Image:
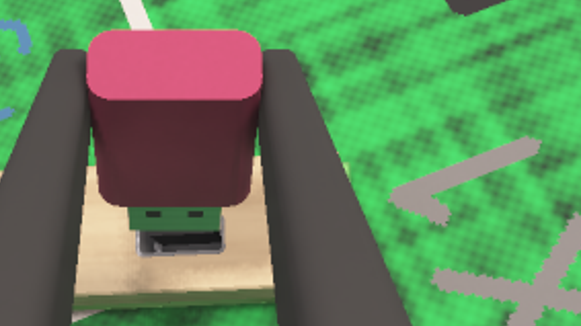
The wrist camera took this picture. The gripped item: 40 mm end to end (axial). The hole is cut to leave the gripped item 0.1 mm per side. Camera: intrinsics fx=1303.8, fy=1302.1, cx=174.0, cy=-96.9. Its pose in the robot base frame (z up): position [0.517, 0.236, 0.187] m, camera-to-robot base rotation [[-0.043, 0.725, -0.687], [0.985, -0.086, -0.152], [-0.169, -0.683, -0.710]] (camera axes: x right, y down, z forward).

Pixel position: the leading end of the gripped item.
x=174, y=215

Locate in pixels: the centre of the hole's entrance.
x=180, y=235

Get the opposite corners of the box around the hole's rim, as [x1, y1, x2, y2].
[139, 216, 221, 253]

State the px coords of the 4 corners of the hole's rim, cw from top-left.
x=139, y=220, x=220, y=216, x=221, y=249, x=139, y=253

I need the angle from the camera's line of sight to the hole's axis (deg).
12°

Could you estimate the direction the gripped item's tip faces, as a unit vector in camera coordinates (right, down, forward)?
[0.00, 0.60, 0.80]

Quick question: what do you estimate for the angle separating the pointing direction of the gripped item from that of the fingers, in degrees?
57°

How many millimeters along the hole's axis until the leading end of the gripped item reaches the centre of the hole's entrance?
Can't tell exactly when looking along the axis: probably 14 to 35 mm. A look from the side would settle it.

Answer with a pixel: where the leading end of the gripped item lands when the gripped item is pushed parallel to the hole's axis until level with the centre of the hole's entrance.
x=200, y=238

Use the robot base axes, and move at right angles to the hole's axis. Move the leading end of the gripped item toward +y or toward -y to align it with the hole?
-y

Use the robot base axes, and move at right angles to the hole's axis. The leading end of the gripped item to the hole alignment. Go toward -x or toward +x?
-x

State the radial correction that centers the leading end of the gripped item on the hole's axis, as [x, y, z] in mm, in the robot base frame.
[-0.6, -3.1, 0.2]

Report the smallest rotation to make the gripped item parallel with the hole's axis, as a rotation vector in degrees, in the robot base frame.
[9, 15, -4]

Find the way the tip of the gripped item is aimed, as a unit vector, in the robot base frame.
[-0.11, -0.17, -0.98]

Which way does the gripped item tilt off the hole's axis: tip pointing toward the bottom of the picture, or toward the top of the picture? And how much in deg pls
down, 15°

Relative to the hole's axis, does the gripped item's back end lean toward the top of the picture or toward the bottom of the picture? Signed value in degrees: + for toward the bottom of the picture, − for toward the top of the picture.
-15

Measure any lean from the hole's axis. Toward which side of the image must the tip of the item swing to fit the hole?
Right

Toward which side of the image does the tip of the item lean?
Left

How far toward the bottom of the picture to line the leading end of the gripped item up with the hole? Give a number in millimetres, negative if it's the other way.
-0.6
